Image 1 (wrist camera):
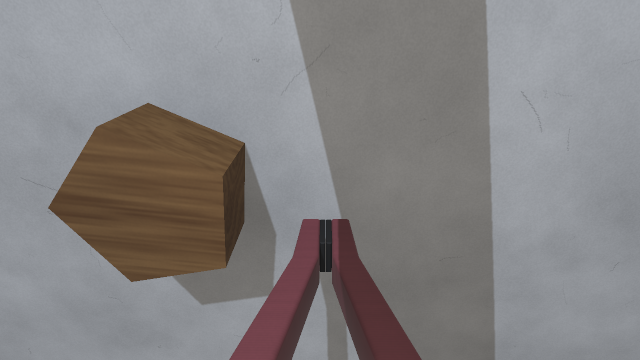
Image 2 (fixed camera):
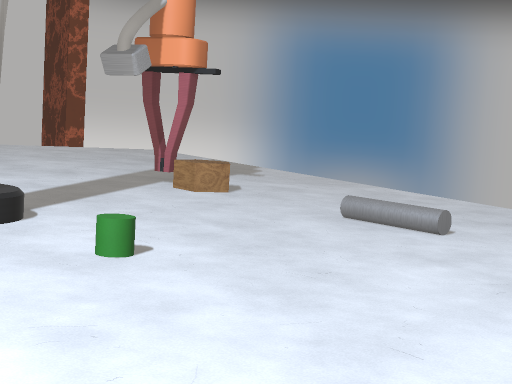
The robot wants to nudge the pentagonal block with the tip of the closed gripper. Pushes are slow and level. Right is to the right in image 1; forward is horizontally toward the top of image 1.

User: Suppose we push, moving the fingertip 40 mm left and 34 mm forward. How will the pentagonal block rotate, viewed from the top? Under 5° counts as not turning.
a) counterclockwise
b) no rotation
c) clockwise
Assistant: a

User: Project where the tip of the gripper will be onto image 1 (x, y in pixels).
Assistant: (217, 155)

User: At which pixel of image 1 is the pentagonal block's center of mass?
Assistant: (166, 195)

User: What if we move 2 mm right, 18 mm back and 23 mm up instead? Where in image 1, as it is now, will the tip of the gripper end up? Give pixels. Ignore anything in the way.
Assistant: (331, 310)
